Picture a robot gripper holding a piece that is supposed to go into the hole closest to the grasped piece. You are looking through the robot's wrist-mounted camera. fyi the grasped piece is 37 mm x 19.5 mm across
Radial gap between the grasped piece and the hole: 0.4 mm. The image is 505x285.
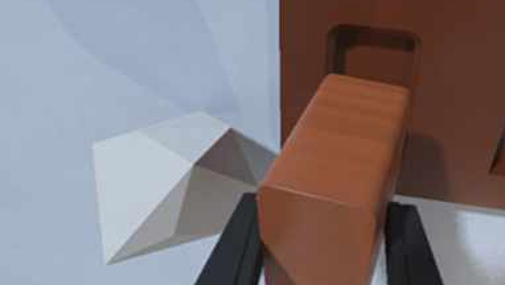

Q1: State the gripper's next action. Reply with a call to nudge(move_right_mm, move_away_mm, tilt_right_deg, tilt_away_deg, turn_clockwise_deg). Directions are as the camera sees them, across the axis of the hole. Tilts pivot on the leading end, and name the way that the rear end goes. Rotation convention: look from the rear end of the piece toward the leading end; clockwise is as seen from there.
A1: nudge(-0.1, -2.0, 7, -5, 0)
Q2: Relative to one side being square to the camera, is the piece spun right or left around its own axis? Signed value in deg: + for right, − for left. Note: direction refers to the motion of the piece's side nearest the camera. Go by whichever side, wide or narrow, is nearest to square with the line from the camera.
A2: -12
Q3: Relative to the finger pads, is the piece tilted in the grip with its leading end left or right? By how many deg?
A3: right, 13 deg
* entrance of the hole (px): (367, 103)
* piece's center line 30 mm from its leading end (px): (323, 244)
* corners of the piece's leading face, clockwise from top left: (323, 71), (413, 89), (391, 211), (319, 194)
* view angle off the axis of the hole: 29 deg
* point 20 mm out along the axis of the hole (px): (360, 145)
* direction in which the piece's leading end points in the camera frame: [0.25, -0.62, 0.74]
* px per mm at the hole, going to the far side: 3.3
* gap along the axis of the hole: 18.4 mm
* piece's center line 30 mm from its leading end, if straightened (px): (344, 240)
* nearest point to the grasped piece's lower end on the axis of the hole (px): (361, 141)
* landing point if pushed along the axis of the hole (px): (367, 109)
